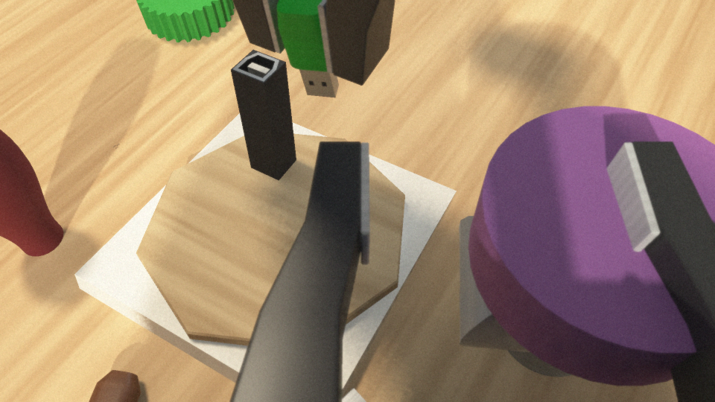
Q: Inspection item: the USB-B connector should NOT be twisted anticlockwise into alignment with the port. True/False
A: True
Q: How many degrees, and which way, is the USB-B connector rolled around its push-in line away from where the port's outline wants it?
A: 17.1° counterclockwise.
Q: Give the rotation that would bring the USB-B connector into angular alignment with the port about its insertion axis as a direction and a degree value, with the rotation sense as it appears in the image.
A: clockwise 17.1 deg
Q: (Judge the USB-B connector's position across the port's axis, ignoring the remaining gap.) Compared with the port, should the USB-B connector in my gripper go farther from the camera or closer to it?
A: It should go farther from the camera.
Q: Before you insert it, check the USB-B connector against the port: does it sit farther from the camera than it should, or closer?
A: Closer
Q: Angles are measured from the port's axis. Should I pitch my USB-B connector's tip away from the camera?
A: No.
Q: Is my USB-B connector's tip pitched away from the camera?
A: Yes.
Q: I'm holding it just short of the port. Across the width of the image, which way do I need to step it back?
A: To the left.
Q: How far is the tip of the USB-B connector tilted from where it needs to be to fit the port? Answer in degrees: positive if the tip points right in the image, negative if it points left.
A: +8.8°
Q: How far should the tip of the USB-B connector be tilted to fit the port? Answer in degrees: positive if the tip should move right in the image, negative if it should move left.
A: -8.8°
